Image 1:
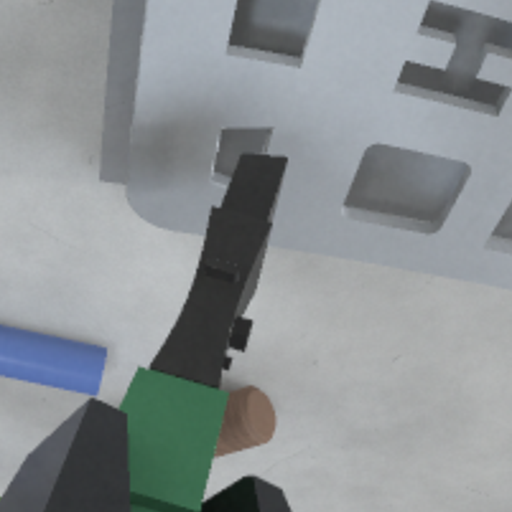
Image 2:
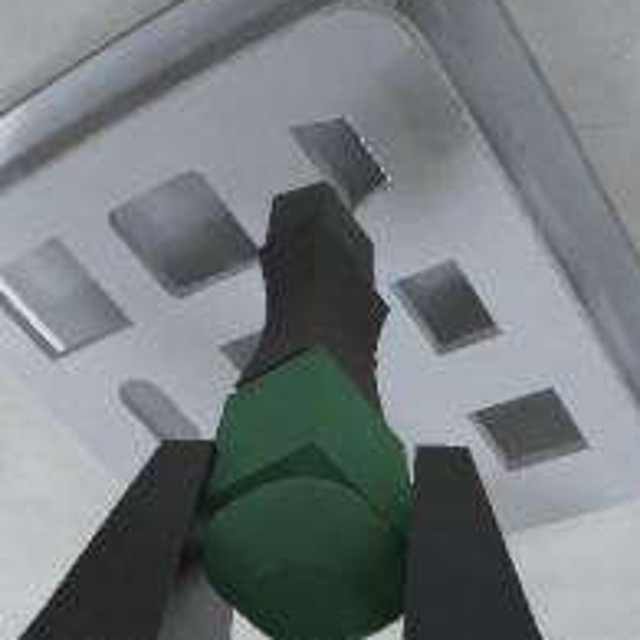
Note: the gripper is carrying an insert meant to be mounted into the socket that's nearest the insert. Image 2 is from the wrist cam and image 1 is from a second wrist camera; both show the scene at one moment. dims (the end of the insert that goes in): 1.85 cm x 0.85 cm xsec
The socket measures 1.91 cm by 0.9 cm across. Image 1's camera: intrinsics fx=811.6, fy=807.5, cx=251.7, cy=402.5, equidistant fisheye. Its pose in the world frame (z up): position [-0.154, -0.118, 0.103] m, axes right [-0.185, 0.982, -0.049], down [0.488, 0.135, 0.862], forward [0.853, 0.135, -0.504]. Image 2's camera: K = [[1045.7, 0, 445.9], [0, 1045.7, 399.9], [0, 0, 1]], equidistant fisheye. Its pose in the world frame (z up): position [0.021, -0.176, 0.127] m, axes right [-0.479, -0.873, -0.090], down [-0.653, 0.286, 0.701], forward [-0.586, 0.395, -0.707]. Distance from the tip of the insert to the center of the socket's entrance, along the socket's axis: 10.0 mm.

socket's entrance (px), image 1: [238, 160]
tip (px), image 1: [258, 183]
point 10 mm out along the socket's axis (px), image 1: [235, 195]
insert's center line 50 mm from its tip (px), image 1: [180, 407]
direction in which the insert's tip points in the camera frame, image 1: [0.24, -0.84, 0.49]
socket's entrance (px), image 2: [344, 162]
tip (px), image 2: [328, 223]
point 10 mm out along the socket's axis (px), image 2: [334, 195]
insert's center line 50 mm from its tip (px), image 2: [317, 419]
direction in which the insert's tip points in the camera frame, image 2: [-0.07, -0.61, 0.79]
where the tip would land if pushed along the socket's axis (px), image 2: [339, 189]
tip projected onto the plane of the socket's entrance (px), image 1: [261, 148]
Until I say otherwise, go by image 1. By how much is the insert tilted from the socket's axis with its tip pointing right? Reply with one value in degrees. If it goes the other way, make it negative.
11
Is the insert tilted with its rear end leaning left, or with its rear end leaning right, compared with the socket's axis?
left
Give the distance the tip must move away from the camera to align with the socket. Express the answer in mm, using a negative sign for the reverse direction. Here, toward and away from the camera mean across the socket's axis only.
4
